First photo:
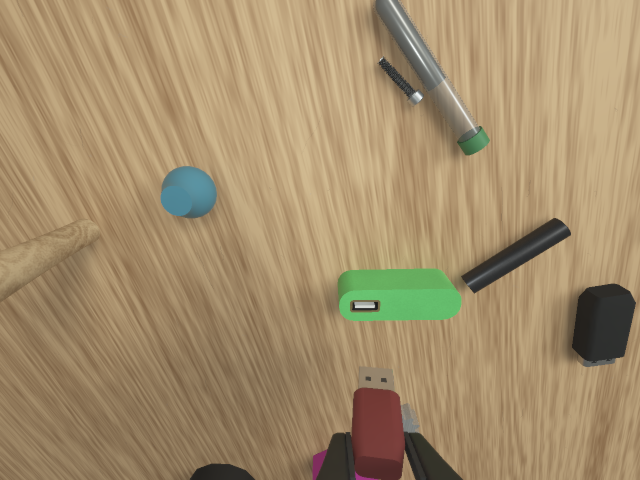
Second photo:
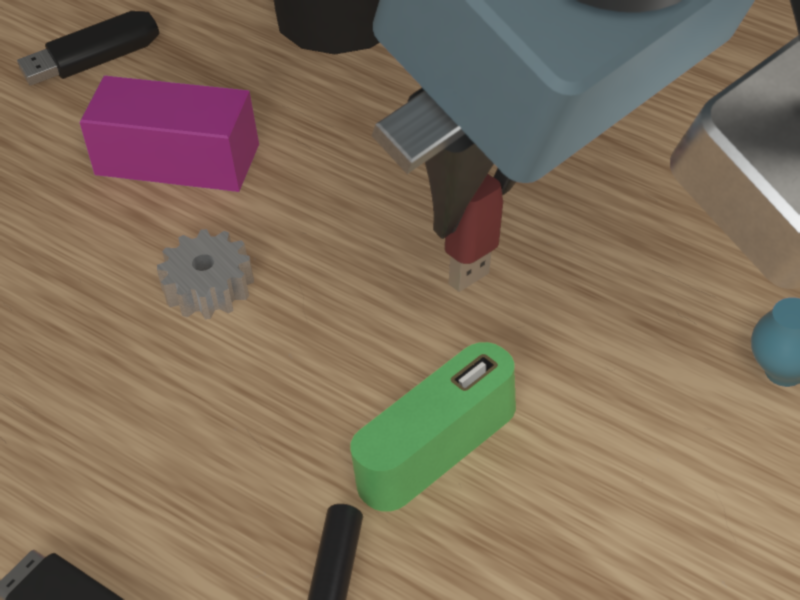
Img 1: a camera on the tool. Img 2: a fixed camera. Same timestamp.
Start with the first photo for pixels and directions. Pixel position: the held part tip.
(375, 371)

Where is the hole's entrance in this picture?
(365, 306)

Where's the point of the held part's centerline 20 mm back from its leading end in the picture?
(376, 421)

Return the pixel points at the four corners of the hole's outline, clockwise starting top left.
(352, 302), (378, 301), (377, 310), (352, 310)

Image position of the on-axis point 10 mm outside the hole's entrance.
(367, 319)

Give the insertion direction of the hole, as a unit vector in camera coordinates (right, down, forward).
[0.01, -0.39, 0.92]

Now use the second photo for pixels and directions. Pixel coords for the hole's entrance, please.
(474, 372)

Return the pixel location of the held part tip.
(468, 279)

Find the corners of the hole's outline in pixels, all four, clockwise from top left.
(453, 379), (483, 356), (494, 365), (464, 388)

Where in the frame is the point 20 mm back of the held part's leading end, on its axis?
(473, 225)

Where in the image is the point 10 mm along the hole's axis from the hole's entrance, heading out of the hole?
(472, 350)

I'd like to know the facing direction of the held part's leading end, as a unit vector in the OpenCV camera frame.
[-0.03, 0.72, 0.70]

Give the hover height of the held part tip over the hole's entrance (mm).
40

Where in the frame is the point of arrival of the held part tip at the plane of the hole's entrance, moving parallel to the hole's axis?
(474, 369)

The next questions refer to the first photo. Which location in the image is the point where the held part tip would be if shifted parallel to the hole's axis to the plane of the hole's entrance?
(363, 307)

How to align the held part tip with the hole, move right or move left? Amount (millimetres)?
1 mm right

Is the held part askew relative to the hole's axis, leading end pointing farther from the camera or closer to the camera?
Farther

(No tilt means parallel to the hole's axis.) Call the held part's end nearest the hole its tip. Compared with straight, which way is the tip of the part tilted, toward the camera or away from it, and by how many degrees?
Away from the camera, 3°

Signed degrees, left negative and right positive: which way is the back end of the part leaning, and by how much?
-7°

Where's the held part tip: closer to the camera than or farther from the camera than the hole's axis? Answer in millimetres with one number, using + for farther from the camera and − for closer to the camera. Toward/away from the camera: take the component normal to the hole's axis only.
+1

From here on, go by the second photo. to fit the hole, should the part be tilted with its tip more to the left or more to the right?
right

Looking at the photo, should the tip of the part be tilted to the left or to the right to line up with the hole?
To the right.
